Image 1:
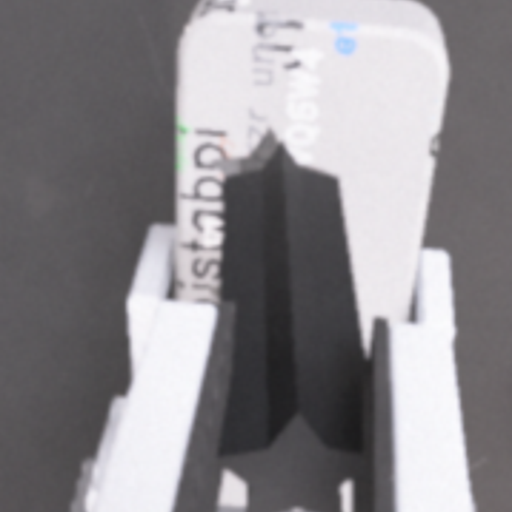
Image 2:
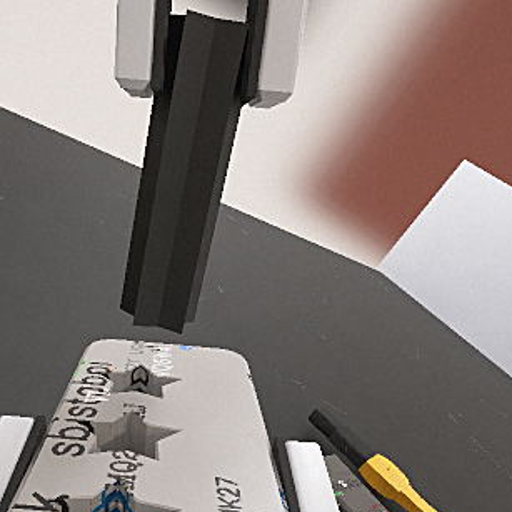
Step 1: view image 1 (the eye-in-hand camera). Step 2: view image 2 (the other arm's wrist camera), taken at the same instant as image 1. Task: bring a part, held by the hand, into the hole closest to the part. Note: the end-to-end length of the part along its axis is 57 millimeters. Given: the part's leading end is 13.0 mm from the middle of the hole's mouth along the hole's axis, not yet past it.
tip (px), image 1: (281, 191)
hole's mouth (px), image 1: (266, 183)
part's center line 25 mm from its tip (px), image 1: (286, 290)
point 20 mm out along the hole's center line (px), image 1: (254, 246)
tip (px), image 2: (157, 318)
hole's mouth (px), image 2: (137, 380)
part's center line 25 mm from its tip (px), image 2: (179, 204)
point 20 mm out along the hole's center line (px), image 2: (144, 293)
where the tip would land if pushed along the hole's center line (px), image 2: (152, 372)
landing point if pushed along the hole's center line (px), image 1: (287, 153)
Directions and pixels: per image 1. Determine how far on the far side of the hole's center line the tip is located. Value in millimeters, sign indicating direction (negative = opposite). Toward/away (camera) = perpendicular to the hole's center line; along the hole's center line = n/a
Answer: -6
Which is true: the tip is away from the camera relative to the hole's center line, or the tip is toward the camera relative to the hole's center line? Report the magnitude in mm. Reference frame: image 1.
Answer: 6 mm toward
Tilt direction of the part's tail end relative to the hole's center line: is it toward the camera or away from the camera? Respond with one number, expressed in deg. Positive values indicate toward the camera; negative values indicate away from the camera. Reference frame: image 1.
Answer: -2
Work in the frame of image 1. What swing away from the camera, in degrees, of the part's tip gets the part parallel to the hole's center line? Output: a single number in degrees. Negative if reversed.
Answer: 2
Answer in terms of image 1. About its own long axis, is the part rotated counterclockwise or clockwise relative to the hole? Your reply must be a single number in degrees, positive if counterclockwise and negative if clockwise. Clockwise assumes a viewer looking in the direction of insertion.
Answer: 3
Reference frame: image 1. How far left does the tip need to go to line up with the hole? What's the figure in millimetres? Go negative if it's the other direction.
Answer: 3
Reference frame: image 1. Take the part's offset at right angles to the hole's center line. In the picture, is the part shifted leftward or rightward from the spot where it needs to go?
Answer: It's shifted rightward.
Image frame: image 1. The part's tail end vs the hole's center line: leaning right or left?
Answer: right
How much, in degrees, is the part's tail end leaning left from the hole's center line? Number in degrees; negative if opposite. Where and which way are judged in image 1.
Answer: -6
